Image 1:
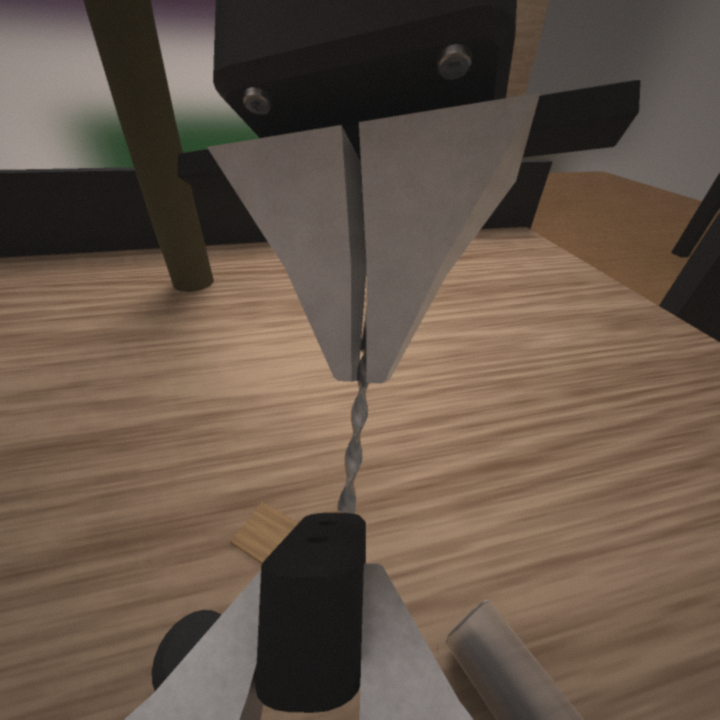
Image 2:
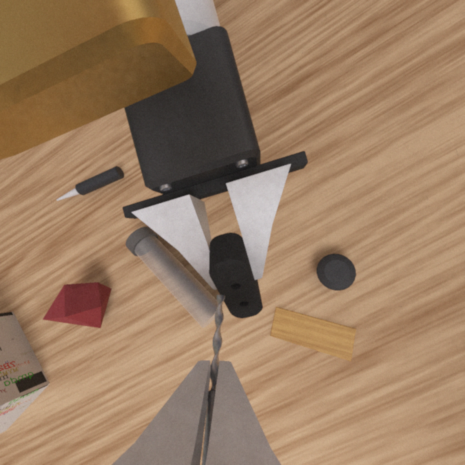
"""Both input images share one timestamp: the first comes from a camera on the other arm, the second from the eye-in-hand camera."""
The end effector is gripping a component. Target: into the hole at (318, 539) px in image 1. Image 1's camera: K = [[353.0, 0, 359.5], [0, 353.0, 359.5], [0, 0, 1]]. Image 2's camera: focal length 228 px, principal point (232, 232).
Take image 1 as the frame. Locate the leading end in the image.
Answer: (345, 512)

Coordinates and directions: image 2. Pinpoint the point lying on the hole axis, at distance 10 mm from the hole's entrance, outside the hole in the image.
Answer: (237, 307)

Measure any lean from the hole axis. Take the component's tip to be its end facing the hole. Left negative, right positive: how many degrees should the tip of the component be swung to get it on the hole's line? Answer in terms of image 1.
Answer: 9°

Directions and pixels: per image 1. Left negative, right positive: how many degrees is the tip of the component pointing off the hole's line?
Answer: -9°

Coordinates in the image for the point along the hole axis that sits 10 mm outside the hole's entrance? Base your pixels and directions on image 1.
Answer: (319, 485)

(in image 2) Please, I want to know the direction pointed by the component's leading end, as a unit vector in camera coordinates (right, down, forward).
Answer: [0.03, -0.73, 0.68]

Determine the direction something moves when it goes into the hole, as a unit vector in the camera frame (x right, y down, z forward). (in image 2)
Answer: [-0.07, -0.62, 0.78]

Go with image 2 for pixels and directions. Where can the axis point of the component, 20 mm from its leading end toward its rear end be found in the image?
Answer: (216, 348)

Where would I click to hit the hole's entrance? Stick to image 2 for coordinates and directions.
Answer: (235, 286)

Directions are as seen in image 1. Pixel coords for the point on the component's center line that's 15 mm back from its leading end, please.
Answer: (357, 431)

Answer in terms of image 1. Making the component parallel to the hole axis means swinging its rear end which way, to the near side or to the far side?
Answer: Near side

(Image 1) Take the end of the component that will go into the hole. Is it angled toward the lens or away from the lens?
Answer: Toward the lens

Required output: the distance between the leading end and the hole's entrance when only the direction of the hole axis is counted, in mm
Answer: 5.7

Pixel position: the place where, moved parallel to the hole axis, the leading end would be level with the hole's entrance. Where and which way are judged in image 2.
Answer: (220, 284)

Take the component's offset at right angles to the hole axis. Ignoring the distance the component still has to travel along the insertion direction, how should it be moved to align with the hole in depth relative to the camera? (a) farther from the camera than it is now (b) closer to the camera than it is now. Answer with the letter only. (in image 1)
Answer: a

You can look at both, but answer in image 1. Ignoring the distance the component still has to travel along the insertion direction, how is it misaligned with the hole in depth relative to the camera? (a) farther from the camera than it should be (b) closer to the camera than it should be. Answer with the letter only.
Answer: b

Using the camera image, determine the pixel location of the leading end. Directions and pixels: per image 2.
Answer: (220, 295)

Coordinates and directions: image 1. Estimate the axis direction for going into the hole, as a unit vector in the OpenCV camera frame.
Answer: [0.01, 0.98, -0.22]

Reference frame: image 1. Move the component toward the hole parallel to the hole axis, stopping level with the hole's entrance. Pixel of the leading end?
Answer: (345, 545)

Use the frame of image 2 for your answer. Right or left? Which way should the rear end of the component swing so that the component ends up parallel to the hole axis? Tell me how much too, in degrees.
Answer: 6° right

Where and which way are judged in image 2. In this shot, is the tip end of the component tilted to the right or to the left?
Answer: It's tilted to the right.

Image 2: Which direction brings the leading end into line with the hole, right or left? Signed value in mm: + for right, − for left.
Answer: 6.6

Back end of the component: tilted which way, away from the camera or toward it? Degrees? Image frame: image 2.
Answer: Away from the camera, 8°

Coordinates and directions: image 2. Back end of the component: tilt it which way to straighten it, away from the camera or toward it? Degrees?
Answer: Toward the camera, 8°
